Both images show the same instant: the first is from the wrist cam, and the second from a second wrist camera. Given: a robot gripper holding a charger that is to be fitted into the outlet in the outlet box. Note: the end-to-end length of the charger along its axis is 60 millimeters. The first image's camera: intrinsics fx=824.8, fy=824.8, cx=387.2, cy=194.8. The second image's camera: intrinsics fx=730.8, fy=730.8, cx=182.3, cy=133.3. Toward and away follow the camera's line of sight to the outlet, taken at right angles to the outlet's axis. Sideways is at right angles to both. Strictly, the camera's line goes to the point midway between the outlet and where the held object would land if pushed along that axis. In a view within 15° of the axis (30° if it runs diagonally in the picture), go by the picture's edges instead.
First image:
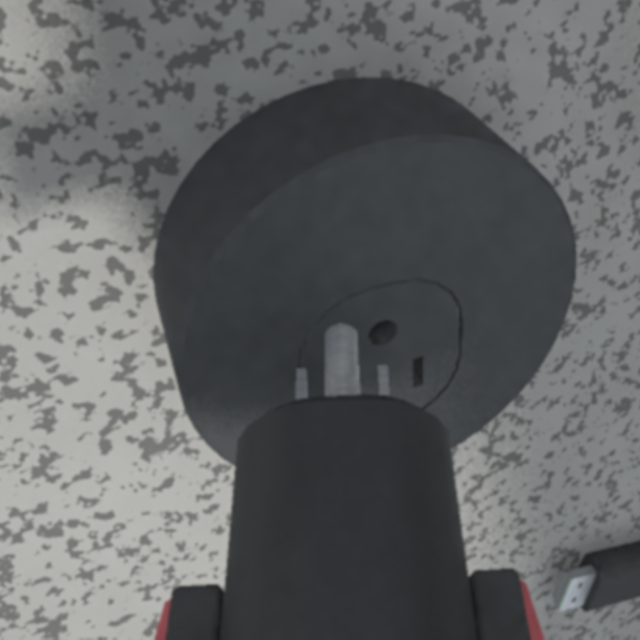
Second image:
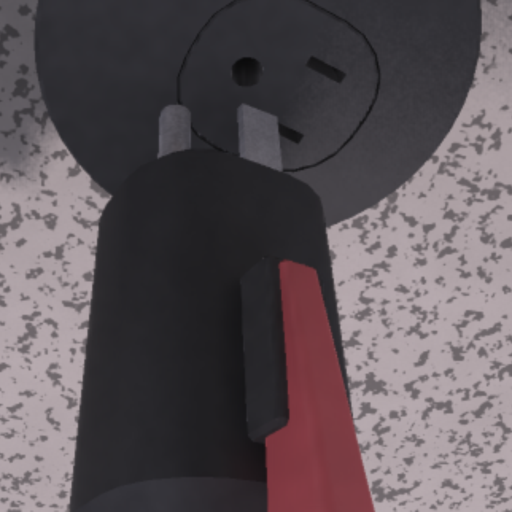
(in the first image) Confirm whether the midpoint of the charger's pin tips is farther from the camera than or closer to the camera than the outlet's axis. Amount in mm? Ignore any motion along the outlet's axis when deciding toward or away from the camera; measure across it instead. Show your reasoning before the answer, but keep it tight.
The first image: leading end at (341, 357), outlet at (383, 359)
The second image: leading end at (208, 124), outlet at (278, 87)
Let g be the gap along the axis, d the offset away from the first image's camera, and s the offset to the right in the first image
s ≈ -5.7 mm
In the first image it looks -3.7 mm out along the axis: 0.72 g + 0.69 d + 0.02 s = -3.7
In the second image it looks -12.1 mm across the axis (right is positive): 0.9 d + 0.43 s = -12.1
Solving: g = 5.3 mm, d = -10.7 mm
=> 10.7 mm closer

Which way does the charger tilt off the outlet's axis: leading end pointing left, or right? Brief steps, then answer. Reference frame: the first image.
Leading end at (341, 357)
30 mm back along its center line: (346, 543)
If it were straight, that would be at (419, 506)
The difference has a component of 83.6 px left
At about 8.01 px/mm, that's 83.6 / 8.01 = 10.4 mm
Its tail end leans asin(10.4 / 30) = 20° that way, so its leading end points right
=> right

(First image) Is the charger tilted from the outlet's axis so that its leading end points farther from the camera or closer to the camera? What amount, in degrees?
3 degrees closer

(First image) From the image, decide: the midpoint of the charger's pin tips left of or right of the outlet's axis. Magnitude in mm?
5.7 mm left
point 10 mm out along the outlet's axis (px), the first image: (407, 399)
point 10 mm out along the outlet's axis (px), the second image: (285, 115)
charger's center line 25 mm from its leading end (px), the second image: (210, 260)
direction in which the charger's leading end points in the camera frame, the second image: [0.01, -0.75, 0.66]
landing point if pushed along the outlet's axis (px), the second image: (207, 110)
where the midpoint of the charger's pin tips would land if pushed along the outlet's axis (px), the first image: (331, 336)
